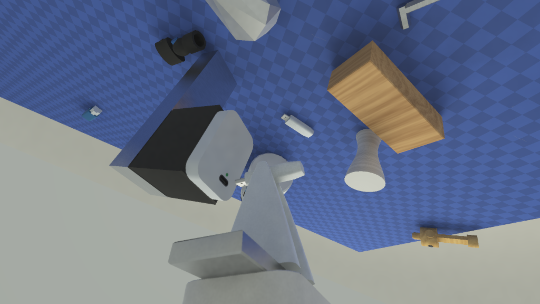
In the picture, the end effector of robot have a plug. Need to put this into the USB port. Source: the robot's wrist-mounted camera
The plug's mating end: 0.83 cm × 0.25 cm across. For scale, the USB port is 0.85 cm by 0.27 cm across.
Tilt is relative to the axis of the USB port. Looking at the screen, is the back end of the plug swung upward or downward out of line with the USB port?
upward
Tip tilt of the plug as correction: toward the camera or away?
As correction, the tip should be tilted 10° away from the camera.
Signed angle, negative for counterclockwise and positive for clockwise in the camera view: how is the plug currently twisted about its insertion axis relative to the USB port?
-16°
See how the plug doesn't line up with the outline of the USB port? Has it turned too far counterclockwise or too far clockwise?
counterclockwise
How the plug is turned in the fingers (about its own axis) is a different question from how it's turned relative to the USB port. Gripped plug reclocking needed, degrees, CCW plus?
-16°
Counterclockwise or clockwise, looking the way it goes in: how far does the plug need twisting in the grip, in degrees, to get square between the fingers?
clockwise, 16 degrees
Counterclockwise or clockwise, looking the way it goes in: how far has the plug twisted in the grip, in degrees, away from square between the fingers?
counterclockwise, 16 degrees
